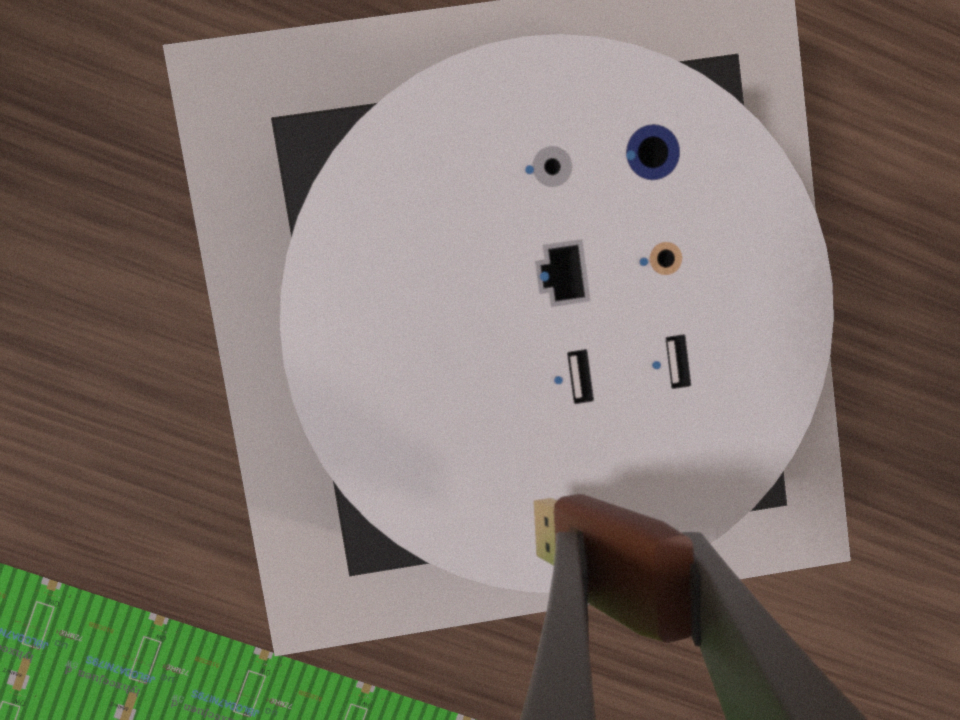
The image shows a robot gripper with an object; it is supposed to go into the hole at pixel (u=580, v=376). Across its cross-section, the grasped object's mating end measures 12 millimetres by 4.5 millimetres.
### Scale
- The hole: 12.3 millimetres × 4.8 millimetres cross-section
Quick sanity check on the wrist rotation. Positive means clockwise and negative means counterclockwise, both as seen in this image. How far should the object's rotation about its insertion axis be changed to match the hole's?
-6.2°
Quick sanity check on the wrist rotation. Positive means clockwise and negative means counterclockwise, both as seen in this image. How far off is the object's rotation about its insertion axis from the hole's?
6.2°
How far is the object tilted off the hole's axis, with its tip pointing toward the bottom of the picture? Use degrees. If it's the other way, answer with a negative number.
4.5
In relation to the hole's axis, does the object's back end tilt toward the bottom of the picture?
No
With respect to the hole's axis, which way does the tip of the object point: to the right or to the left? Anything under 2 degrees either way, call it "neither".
Left
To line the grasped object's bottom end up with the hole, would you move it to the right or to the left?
Right
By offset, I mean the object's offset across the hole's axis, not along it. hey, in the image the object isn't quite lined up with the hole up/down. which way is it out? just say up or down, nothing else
down
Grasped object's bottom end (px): [543, 526]
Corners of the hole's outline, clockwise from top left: [566, 351], [587, 348], [594, 401], [573, 404]
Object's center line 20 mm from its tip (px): [594, 550]
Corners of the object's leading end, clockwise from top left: [532, 500], [551, 497], [554, 553], [535, 556]
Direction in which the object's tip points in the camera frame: [-0.38, 0.00, 0.93]
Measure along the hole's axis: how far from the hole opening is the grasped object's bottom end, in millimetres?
Unclear from nearly end-on: roughly 0 to 17 mm. A look from the side would settle it.
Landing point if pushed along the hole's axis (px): [534, 507]
